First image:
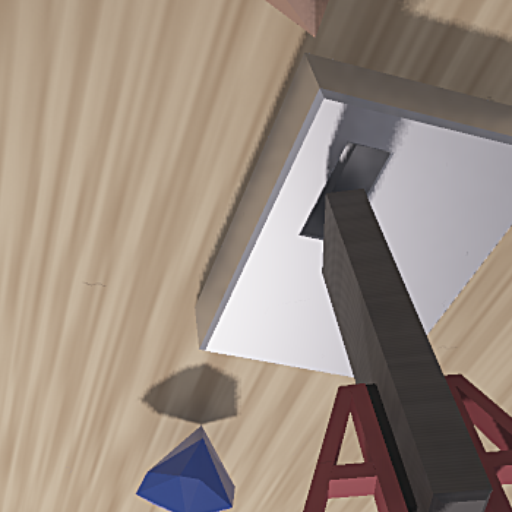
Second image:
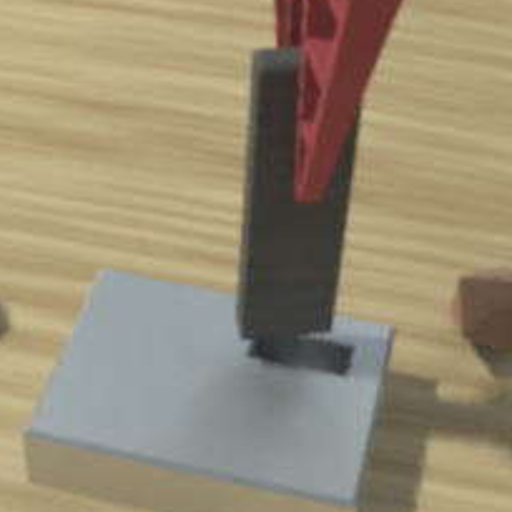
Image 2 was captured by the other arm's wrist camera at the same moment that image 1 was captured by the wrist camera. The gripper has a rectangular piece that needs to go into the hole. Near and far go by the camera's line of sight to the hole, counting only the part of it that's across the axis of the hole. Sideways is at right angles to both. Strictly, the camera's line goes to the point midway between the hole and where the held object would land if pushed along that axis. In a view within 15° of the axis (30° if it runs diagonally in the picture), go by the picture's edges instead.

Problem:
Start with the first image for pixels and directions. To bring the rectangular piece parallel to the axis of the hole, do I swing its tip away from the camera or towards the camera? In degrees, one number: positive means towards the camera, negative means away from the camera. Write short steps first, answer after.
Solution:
If it were straight, the rectangular piece would be seen about 39° from end-on
It's seen about 39° from end-on
Its tail end leans 39 - 39 = 0°
Final answer: 0

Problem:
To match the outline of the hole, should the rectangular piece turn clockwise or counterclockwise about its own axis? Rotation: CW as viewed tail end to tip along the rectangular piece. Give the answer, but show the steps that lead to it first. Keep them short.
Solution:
Across its tip, its midline runs from (327, 231) to (354, 228)
Matched to the hole, that would run from (328, 227) to (352, 232)
So it's rolled about 23° counterclockwise
Final answer: Clockwise

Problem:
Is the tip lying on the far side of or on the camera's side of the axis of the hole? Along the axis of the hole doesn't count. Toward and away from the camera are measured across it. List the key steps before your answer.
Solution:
The first image: tip at (340, 230), hole at (344, 195)
The second image: tip at (283, 328), hole at (301, 350)
Let g be the gap along the axis, d the offset away from the first image's camera, and s the offset to the right in the first image
s ≈ -3.0 mm
In the first image it looks 6.2 mm out along the axis: 0.59 g + 0.8 d + 0.01 s = 6.2
In the second image it looks 4.5 mm out along the axis: 0.7 g - 0.42 d - 0.59 s = 4.5
Solving: g = 5.9 mm, d = 3.4 mm
Final answer: Far side

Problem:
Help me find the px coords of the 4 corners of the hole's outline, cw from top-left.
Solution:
(348, 143), (391, 153), (340, 242), (301, 234)

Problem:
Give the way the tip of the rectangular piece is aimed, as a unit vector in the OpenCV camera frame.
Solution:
[0.01, -0.71, 0.70]

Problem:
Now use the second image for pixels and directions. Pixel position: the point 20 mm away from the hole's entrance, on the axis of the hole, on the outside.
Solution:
(308, 285)

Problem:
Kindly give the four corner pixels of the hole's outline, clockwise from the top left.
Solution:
(256, 326), (353, 346), (346, 375), (247, 355)

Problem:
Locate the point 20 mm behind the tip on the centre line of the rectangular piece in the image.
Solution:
(290, 260)

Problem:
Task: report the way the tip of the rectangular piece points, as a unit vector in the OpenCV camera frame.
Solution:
[-0.04, 0.72, 0.69]

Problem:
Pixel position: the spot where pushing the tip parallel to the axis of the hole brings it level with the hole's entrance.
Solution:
(281, 347)

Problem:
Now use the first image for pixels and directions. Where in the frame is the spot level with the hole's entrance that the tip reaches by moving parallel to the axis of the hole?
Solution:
(334, 213)
